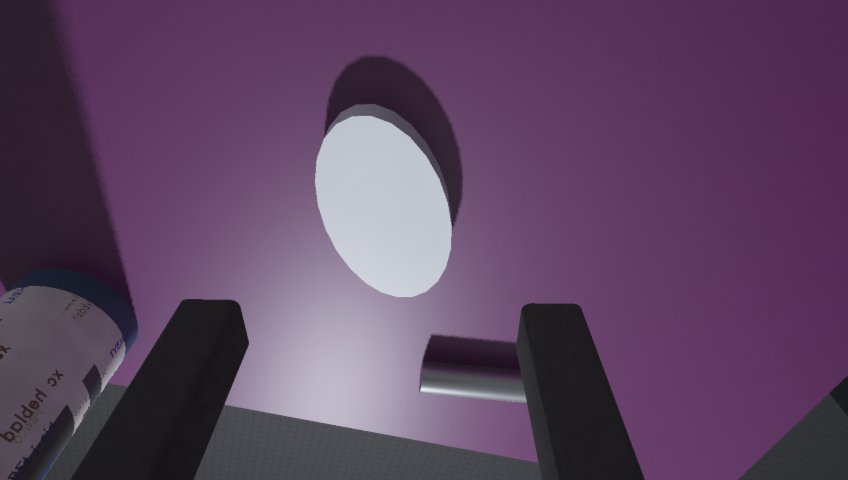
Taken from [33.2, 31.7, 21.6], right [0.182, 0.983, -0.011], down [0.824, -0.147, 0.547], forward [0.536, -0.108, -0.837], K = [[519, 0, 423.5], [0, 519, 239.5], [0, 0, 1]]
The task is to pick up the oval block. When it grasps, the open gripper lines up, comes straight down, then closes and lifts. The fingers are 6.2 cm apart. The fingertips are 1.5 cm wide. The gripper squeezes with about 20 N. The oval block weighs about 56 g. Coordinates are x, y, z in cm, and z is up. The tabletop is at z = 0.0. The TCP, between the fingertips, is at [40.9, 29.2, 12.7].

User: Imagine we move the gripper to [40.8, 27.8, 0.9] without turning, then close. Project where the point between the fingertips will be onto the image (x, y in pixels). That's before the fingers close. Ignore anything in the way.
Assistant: [369, 133]

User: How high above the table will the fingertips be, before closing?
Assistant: 0.9 cm

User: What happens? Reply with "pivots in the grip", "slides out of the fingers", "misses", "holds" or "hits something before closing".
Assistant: slides out of the fingers
